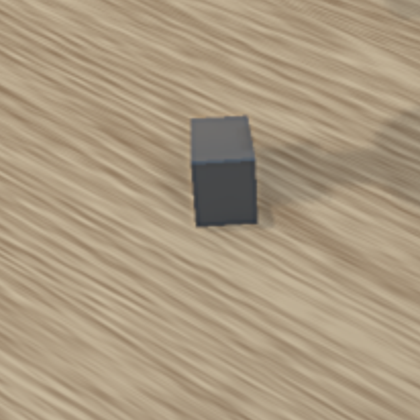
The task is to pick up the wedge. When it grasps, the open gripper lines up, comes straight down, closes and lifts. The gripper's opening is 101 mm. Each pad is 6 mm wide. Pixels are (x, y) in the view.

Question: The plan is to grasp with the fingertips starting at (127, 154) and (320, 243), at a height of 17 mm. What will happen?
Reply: It slips out as the fingers close.
